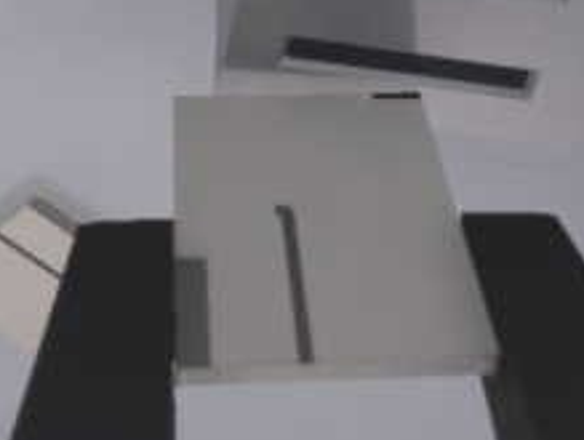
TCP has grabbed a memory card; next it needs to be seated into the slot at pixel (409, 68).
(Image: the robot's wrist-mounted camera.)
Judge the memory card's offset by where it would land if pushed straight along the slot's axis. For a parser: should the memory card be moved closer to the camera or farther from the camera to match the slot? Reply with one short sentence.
It should be moved closer to the camera.
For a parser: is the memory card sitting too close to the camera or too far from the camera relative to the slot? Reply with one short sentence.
It is too far from the camera.
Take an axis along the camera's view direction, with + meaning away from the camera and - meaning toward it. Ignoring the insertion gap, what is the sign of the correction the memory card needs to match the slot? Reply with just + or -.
-
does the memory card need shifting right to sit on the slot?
yes
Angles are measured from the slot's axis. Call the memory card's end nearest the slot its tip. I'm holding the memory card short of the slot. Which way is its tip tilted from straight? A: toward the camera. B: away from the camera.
B
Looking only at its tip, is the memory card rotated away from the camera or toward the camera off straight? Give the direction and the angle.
Away from the camera, 3°
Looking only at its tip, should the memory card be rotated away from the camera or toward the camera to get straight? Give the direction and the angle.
Toward the camera, 3°
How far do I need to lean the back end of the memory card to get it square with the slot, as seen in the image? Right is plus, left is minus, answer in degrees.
-3°
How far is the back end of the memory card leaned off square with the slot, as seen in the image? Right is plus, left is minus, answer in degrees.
3°
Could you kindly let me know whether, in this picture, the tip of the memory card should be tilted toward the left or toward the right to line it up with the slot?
The tip should be tilted toward the right.
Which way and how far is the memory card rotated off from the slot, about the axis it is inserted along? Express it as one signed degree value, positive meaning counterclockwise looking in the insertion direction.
+9°
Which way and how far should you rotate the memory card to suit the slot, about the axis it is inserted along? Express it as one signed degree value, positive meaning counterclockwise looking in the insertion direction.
-9°
